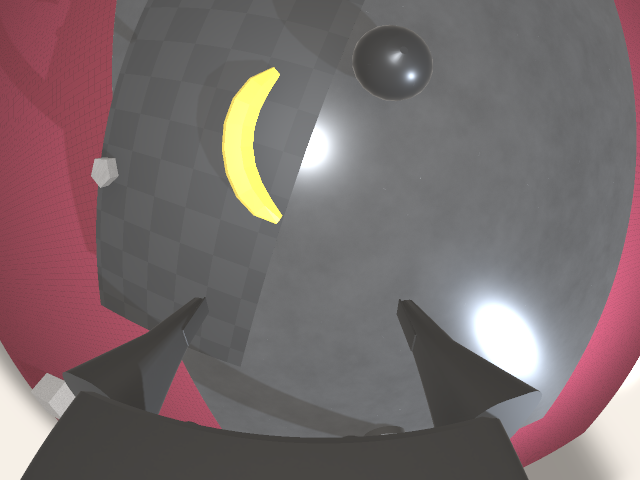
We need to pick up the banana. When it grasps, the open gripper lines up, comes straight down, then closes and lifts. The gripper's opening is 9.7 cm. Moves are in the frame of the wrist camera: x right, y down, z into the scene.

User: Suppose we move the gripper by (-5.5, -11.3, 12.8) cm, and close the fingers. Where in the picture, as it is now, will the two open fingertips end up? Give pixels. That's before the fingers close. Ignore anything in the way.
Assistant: (210, 163) and (302, 158)

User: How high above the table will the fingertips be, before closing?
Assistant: 1.1 cm

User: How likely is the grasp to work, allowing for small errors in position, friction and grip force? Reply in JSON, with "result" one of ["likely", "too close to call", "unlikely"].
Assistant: {"result": "likely"}

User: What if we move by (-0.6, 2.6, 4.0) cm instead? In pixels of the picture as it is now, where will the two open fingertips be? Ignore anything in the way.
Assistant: (225, 328) and (369, 331)
